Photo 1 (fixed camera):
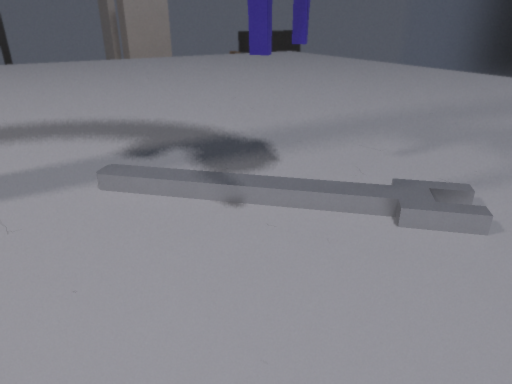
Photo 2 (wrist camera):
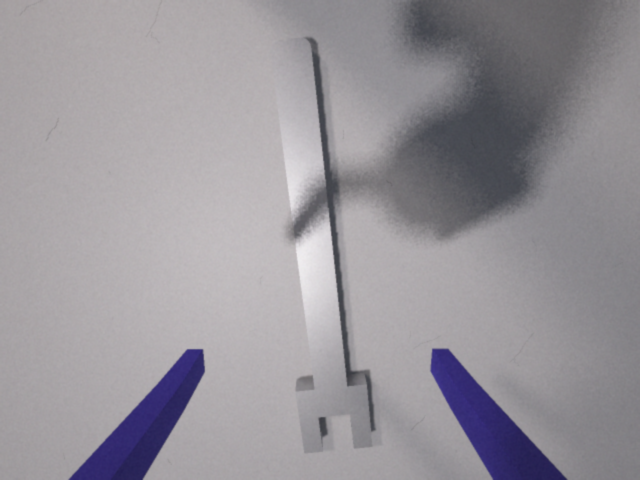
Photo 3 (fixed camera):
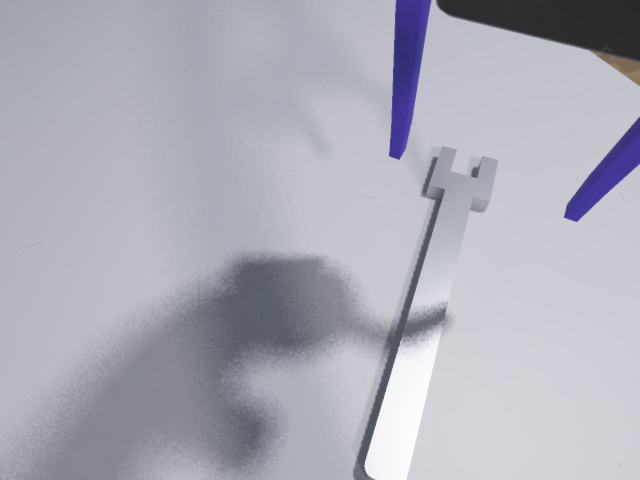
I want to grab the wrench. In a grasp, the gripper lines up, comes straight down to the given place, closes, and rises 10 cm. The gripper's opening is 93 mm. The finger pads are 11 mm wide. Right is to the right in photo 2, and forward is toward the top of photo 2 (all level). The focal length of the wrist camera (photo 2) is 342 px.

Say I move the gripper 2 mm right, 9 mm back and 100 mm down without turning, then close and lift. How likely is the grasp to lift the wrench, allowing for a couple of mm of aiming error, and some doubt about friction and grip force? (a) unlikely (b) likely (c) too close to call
c
